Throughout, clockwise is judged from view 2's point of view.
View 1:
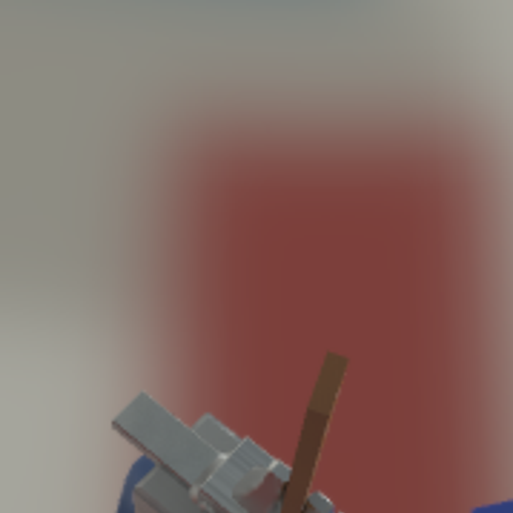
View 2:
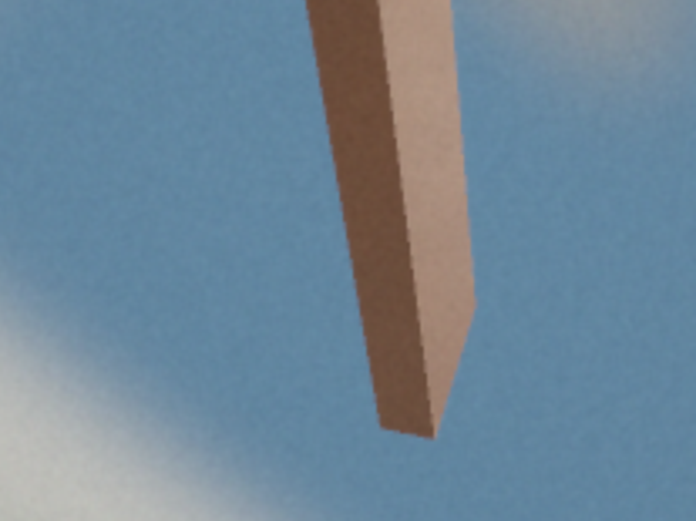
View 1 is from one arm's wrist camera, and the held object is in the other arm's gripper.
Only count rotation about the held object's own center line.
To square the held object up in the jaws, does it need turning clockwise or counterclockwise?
counterclockwise

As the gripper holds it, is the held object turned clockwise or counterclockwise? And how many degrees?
21° clockwise
